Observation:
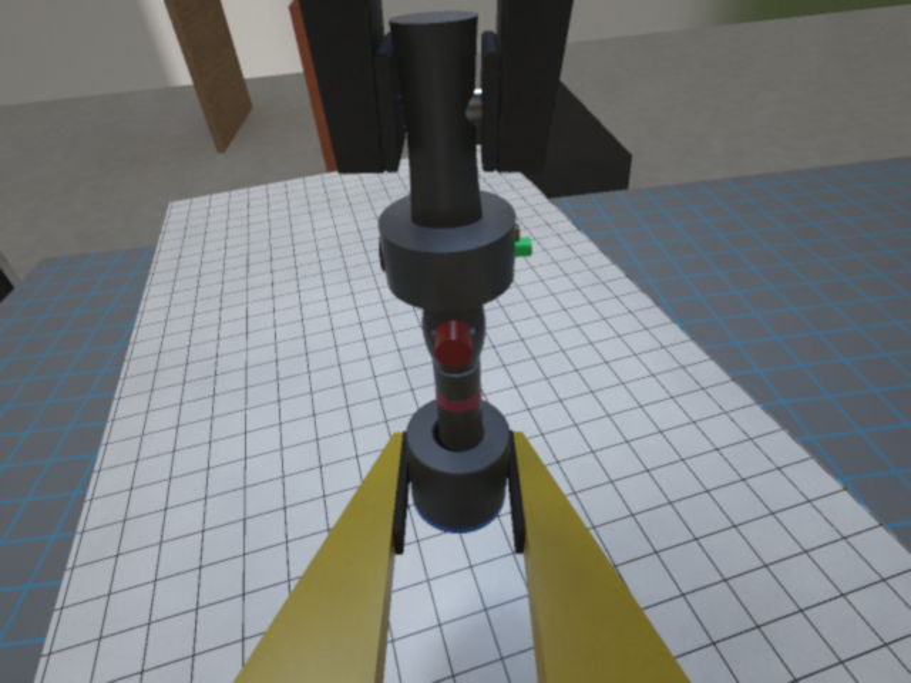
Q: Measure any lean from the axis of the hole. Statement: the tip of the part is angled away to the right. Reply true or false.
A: true
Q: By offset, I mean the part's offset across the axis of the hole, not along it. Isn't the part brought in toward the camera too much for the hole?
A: Yes
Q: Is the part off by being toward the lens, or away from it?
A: Toward the lens, 2 mm.
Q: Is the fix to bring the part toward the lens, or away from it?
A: Away from the lens, 2 mm.
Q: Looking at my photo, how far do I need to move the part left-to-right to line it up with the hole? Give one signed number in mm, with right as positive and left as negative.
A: -1 mm
